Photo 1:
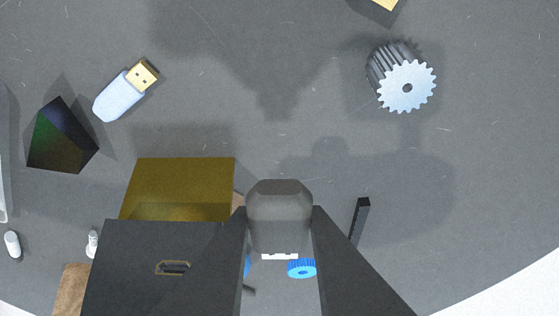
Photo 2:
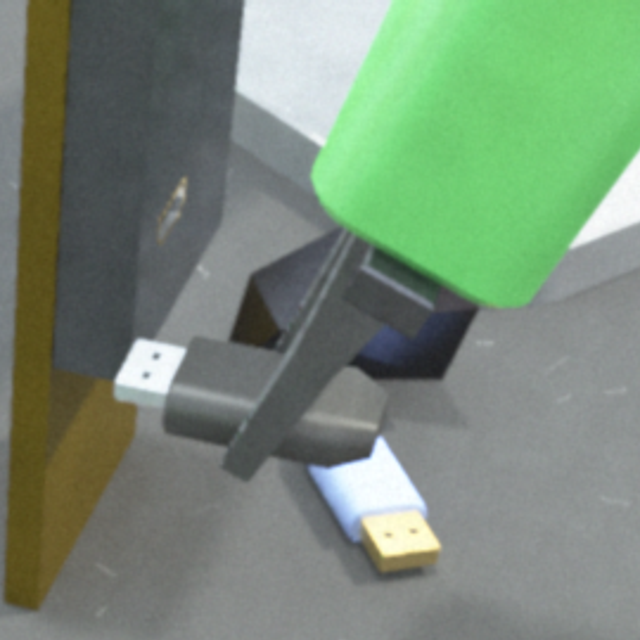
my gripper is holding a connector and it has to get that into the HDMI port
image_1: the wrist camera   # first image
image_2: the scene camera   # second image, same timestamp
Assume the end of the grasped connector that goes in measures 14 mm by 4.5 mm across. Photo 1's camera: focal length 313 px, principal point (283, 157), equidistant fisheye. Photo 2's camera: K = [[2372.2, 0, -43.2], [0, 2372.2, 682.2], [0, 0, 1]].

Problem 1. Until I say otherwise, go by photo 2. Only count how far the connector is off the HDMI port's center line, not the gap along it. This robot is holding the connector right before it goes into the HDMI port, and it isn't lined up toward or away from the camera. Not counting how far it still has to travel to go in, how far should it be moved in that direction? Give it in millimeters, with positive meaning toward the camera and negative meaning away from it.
-34.8 mm

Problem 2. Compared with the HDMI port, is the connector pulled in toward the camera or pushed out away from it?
Pulled in

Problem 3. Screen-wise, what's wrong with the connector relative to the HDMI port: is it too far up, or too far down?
It's too far down on the screen.

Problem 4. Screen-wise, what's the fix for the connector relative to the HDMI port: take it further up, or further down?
Take it further up on the screen.

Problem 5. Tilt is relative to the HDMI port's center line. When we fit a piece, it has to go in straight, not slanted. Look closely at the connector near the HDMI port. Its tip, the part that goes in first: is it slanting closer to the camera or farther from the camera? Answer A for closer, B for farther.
A

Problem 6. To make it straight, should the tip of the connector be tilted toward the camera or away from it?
The tip should be tilted 2.2° away from the camera.

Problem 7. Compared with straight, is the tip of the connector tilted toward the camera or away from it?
The tip is tilted 2.2° toward the camera.
